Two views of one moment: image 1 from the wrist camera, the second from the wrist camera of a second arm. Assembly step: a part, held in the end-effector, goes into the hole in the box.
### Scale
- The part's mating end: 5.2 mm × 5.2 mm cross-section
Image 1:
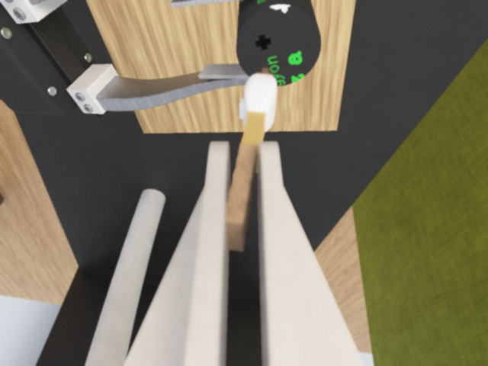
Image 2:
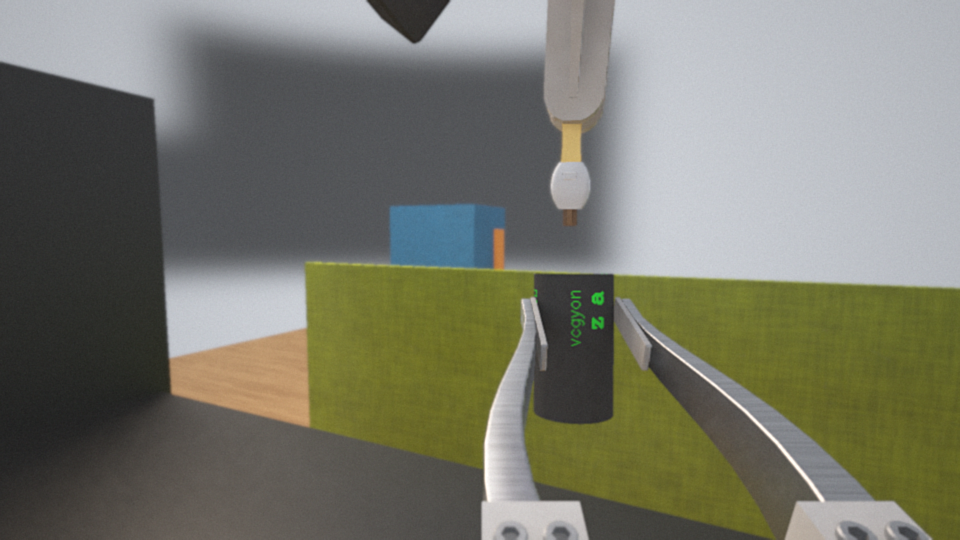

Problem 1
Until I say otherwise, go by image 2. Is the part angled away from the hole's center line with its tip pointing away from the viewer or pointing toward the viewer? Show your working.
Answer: If it were straight, the part would be seen about 95° from end-on
It's seen about 88° from end-on
Its back end leans 95 - 88 = 7° toward the viewer, so its tip points away from the viewer
Final answer: away

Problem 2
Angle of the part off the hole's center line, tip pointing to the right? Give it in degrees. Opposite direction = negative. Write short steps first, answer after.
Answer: Tip at x=569, y=225
30 mm back along its center line: x=571, y=145
If it were straight, that would be at x=570, y=147
The difference has a component of 1.4 px to the right
At about 2.66 px/mm, that's 1.4 / 2.66 = 0.5 mm
Its back end leans asin(0.5 / 30) = 1° that way, so its tip points to the left
Final answer: -1

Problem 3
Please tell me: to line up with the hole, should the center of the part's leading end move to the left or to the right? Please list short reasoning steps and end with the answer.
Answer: Tip at x=569, y=225, hole at x=565, y=273
Gap along the axis ≈ 18.6 mm
Pushed straight in, it lands at x=569, y=273
Its miss has a component of 4.2 px to the right
Scale that way ≈ 2.61 px/mm
Offset = 4.2 / 2.61 = 1.6 mm
Final answer: left

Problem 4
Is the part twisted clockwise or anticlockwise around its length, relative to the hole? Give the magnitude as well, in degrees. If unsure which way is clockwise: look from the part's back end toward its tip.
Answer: clockwise, 14°
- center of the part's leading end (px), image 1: x=265, y=74
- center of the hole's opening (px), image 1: x=263, y=42
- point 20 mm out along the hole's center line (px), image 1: x=264, y=72
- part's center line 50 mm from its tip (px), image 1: x=242, y=193
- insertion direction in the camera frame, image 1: [0.02, -0.76, 0.65]
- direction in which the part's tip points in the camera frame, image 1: [0.15, -0.77, 0.62]
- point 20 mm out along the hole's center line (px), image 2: x=565, y=222
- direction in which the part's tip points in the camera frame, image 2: [0.01, 0.99, 0.15]
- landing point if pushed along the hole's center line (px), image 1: x=264, y=46
